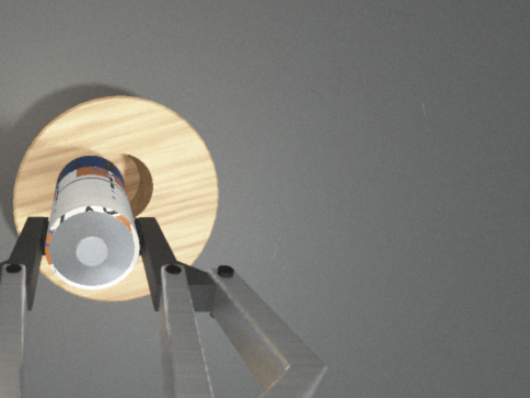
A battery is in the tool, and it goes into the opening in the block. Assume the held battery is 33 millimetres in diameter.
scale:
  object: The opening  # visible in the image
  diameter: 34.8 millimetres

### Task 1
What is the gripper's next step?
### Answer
Tilt the battery's back end 7° to the right and 11° toward the top of the picture, pivoting on its leading end. Shift the battery 1.60 cm to the right and 0.15 cm toward the bottom of the picture. Then push it straight in.
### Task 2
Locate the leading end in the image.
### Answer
(90, 188)
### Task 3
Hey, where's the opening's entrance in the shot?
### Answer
(119, 188)
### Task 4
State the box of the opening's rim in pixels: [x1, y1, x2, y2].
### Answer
[85, 153, 153, 221]
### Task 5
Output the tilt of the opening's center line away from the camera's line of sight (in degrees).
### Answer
15
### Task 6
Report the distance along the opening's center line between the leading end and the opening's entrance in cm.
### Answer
Can't tell exactly from nearly end-on: about 0.00 to 1.40 cm. A side view would help.
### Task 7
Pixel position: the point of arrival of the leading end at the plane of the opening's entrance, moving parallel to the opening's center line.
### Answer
(88, 186)
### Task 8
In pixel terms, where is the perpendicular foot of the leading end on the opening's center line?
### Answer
(122, 191)
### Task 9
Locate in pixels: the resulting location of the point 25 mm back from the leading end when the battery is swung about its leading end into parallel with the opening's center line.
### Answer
(97, 197)
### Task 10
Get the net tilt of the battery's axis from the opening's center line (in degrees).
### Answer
13
